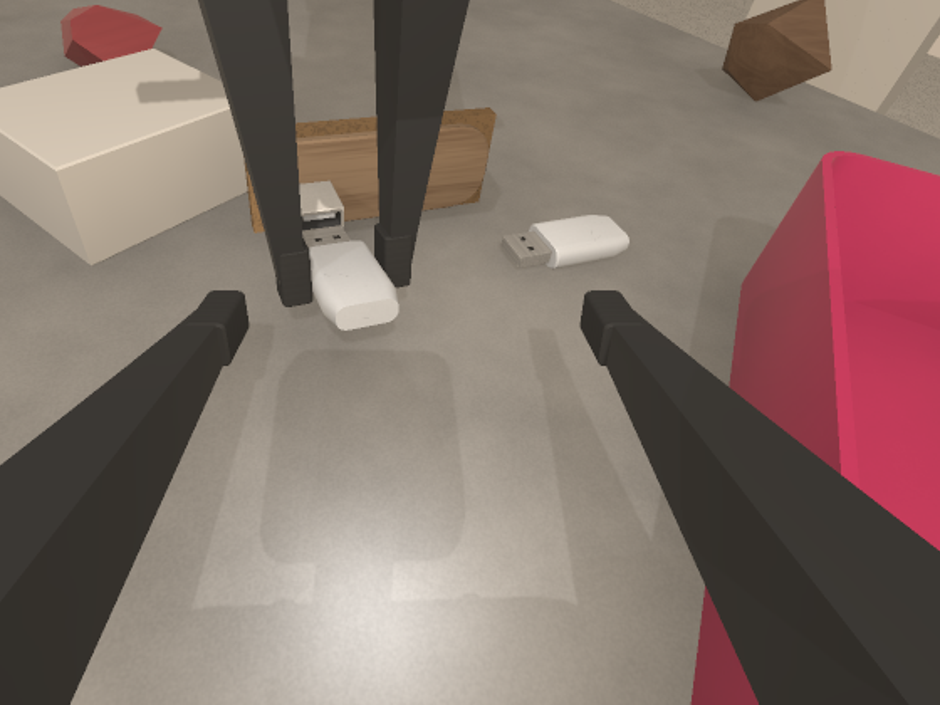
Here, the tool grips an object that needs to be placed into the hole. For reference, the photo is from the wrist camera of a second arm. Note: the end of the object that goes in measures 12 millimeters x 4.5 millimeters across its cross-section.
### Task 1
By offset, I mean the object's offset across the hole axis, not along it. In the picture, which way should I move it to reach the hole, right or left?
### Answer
right
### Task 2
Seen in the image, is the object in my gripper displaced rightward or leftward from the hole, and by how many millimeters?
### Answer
Leftward, 1 mm
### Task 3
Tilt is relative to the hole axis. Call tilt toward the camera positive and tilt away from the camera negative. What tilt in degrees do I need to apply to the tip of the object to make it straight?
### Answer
+9°
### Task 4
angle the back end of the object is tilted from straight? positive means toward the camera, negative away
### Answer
+9°
